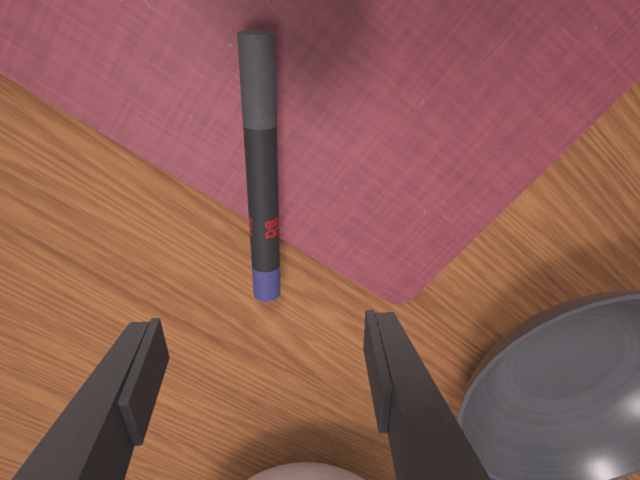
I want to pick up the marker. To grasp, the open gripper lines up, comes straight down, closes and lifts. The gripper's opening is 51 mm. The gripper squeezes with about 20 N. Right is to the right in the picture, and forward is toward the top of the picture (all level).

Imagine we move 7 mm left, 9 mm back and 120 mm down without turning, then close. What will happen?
It slips out of the fingers as they lift.

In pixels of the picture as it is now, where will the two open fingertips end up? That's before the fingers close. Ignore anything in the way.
[212, 181] and [316, 178]
